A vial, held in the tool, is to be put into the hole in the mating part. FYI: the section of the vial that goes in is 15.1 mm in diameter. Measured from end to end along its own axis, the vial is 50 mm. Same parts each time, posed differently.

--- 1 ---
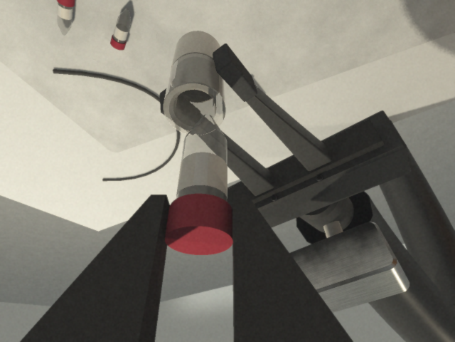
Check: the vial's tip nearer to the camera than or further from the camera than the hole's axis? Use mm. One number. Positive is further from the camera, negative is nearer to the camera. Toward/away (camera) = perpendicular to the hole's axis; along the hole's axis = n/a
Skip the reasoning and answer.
2

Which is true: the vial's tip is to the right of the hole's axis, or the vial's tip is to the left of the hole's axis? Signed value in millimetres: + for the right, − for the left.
5

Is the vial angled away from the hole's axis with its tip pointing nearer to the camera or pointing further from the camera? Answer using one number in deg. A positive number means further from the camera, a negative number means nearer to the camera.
-5

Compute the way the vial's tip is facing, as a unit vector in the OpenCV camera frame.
[0.00, -0.79, 0.61]

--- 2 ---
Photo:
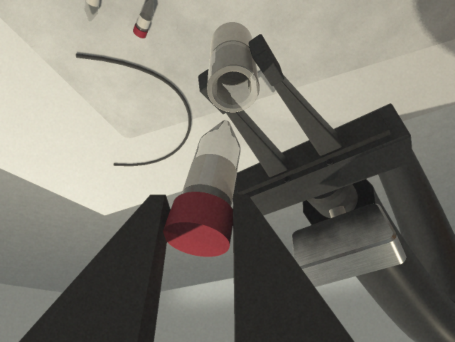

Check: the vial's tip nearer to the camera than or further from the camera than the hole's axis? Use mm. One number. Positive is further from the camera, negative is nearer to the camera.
0

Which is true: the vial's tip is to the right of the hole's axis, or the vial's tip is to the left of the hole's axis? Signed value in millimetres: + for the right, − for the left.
-3

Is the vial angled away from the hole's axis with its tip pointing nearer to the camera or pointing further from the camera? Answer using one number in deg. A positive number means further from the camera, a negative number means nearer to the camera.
0

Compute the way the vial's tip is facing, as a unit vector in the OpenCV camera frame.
[0.15, -0.74, 0.65]

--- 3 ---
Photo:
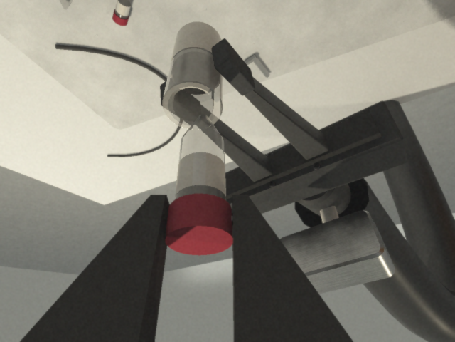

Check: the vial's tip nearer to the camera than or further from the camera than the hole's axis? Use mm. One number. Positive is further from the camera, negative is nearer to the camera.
0

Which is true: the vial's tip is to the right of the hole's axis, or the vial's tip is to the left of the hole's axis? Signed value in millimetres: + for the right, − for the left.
4

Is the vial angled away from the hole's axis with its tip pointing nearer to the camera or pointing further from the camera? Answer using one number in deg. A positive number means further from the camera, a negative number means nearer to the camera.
0

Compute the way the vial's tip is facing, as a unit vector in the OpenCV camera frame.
[-0.03, -0.79, 0.61]

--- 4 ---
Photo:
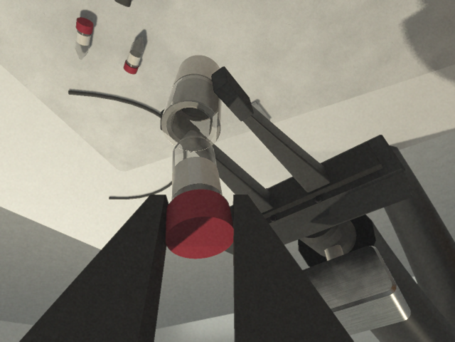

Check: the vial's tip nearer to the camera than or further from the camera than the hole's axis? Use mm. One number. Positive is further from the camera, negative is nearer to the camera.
2

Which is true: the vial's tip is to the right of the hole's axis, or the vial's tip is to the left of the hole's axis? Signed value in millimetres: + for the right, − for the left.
1

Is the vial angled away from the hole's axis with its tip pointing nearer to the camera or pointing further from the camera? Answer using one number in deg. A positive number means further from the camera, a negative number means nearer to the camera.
2

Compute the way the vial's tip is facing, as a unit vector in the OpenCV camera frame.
[-0.14, -0.66, 0.74]

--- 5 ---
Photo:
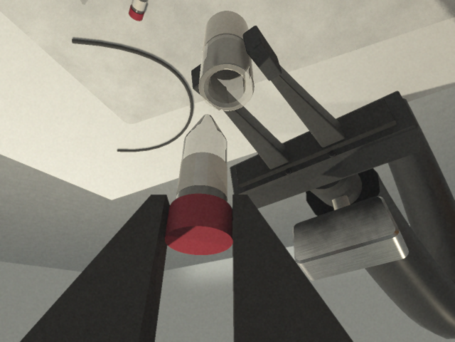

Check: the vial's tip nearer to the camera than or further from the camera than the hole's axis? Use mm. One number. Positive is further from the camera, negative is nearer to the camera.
1

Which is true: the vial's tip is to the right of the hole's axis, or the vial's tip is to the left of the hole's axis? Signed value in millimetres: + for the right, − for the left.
-7

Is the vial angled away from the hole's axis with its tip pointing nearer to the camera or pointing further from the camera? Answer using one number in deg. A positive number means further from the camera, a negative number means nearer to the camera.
0

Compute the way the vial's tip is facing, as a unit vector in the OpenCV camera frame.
[0.00, -0.79, 0.61]

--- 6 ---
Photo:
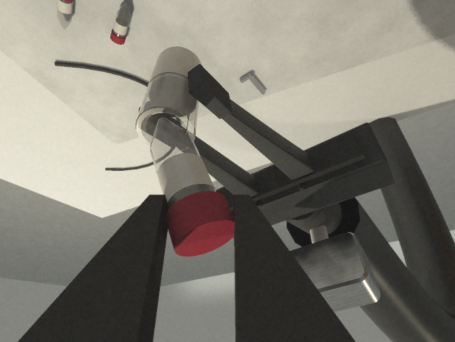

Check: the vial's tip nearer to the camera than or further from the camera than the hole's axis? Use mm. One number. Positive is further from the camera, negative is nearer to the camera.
-6

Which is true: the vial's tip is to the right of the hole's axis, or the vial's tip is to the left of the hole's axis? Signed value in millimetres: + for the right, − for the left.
-2

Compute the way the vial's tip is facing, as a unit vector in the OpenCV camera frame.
[-0.37, -0.75, 0.55]

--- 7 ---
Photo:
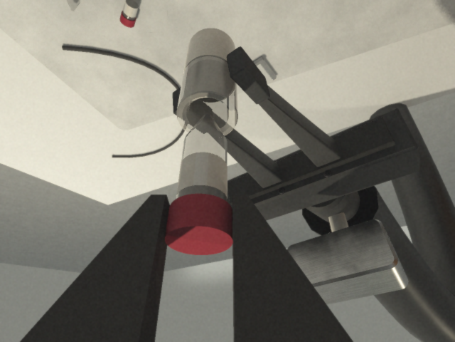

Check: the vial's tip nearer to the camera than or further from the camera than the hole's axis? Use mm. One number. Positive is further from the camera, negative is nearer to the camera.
0

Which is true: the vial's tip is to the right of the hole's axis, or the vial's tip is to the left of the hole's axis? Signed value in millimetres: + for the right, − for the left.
0

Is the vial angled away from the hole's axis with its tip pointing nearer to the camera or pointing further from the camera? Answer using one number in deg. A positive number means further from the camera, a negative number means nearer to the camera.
0

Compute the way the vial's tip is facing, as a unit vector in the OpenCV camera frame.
[0.00, -0.79, 0.61]

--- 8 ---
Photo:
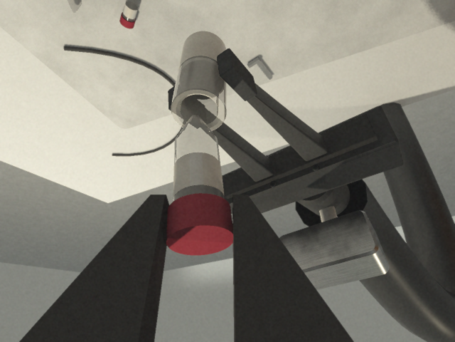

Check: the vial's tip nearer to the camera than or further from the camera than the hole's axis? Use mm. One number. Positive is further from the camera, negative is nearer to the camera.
-6

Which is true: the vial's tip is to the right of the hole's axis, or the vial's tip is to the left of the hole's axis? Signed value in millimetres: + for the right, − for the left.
-1

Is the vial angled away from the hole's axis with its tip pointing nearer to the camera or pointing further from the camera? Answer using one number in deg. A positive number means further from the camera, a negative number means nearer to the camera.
1

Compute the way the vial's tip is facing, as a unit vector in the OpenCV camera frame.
[-0.10, -0.79, 0.61]
